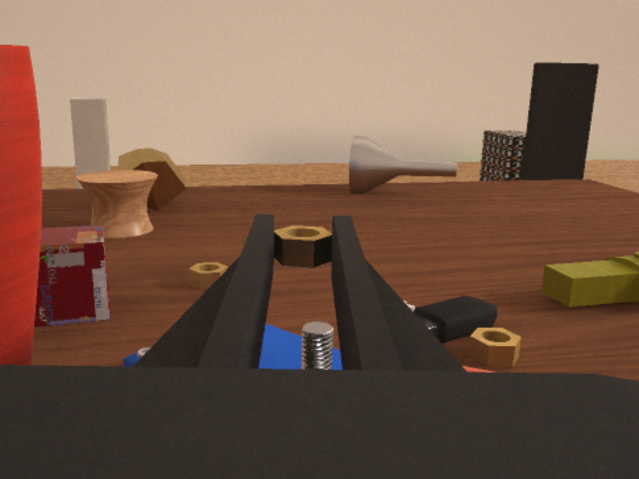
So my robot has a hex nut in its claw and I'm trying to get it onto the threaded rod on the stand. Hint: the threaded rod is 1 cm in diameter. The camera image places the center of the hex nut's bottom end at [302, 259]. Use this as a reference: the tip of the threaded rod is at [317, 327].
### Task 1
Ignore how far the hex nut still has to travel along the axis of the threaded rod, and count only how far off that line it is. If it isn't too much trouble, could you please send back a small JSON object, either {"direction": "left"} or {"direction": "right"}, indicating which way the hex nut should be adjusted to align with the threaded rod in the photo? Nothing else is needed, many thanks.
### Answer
{"direction": "right"}

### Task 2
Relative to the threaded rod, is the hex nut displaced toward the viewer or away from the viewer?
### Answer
Away from the viewer

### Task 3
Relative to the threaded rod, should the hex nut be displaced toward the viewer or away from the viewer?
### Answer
Toward the viewer
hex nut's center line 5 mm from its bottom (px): [302, 243]
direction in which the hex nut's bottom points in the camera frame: [-0.02, 0.96, 0.27]
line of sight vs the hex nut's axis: 73°

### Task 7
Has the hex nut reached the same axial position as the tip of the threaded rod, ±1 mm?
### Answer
no
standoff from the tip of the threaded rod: 21.3 mm
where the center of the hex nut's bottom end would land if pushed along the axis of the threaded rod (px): [301, 324]
